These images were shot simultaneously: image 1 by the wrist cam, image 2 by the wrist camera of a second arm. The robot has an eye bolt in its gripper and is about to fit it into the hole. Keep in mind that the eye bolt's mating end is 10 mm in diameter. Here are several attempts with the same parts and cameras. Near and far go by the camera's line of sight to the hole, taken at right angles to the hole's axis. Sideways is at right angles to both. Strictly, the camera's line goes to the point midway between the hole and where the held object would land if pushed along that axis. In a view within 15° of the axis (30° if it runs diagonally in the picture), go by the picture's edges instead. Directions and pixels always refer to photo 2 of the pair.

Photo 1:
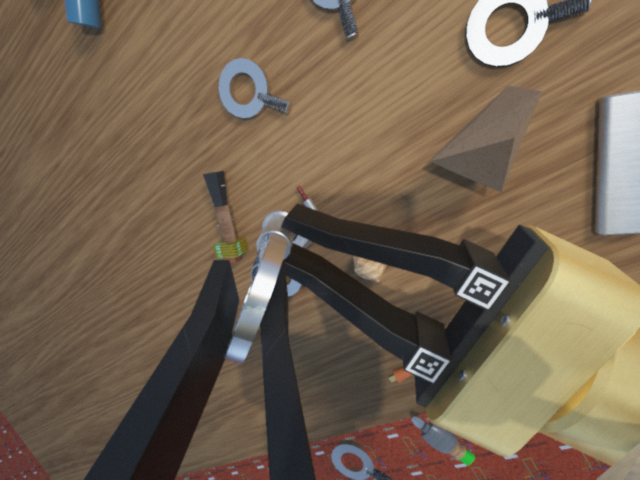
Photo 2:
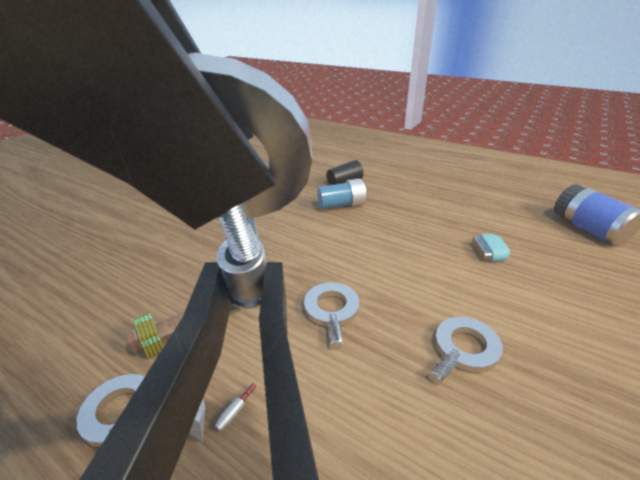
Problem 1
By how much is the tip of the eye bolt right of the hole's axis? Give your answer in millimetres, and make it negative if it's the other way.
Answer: 2.0

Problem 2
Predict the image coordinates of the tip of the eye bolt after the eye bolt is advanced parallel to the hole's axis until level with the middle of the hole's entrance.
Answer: [246, 251]

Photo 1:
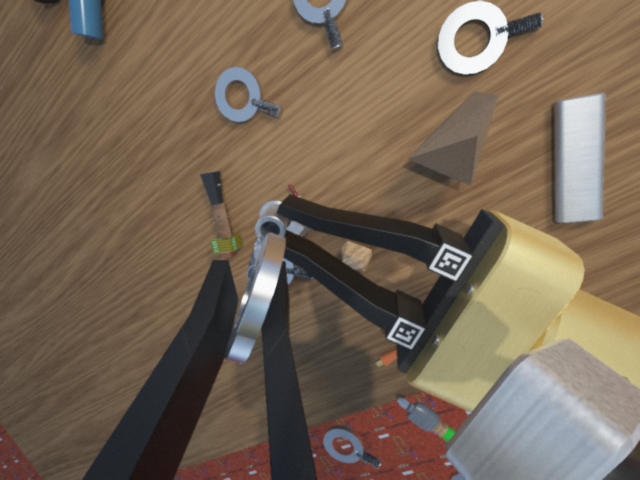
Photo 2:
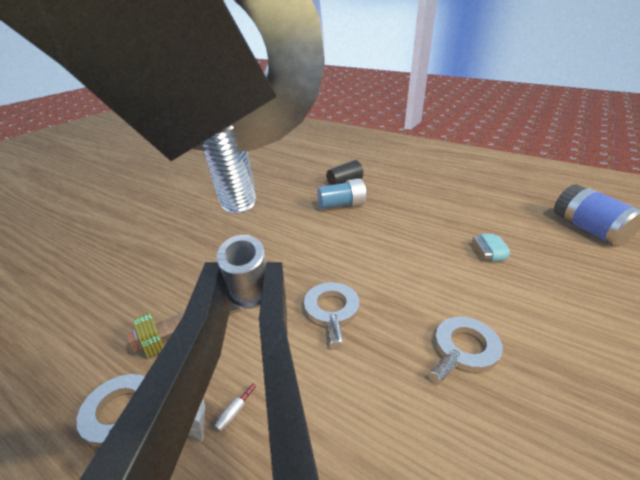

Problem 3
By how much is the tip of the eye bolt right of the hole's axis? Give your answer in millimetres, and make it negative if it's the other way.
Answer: 3.7

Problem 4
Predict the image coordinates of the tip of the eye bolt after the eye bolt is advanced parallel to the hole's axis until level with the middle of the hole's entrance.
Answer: [252, 254]

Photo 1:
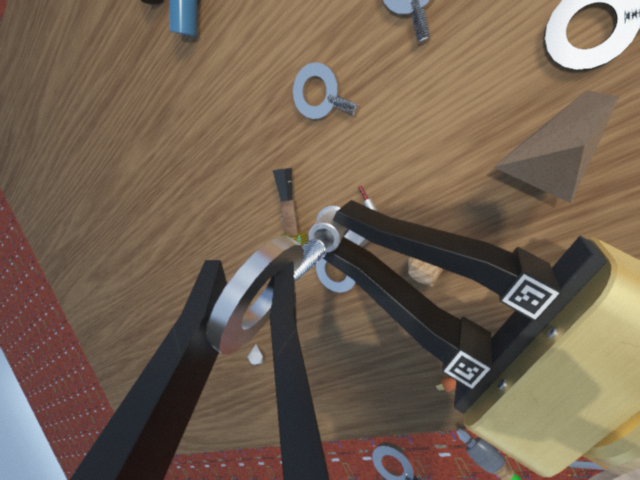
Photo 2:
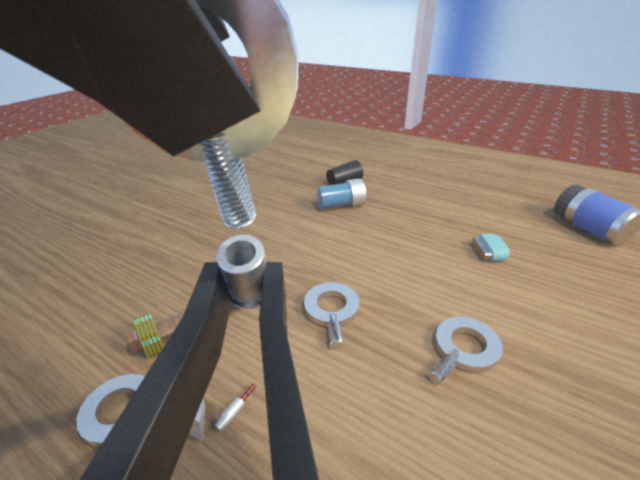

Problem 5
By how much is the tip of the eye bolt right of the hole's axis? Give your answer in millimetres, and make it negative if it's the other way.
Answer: 2.8

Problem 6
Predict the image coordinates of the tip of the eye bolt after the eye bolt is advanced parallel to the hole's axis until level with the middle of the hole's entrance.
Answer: [249, 252]

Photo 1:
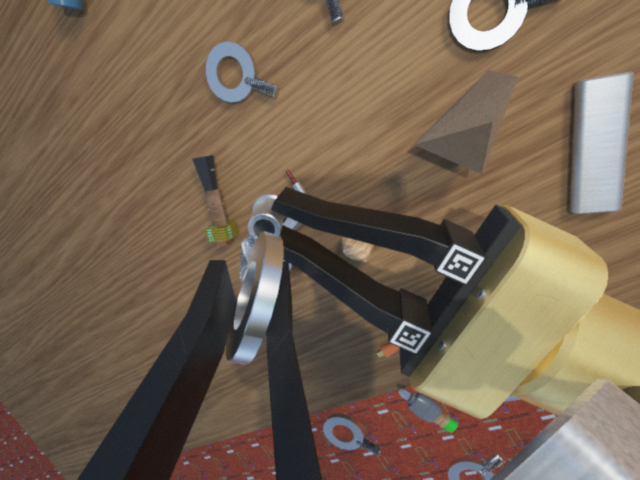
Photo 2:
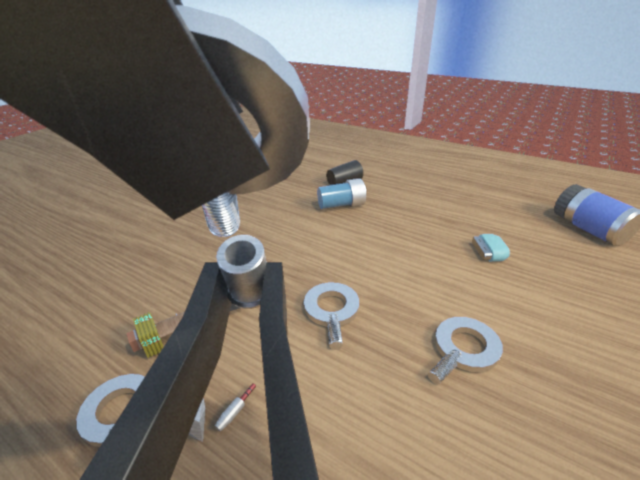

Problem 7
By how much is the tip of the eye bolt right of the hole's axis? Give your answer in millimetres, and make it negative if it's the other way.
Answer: -2.1

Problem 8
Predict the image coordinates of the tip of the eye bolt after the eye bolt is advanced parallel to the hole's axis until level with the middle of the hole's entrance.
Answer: [231, 246]
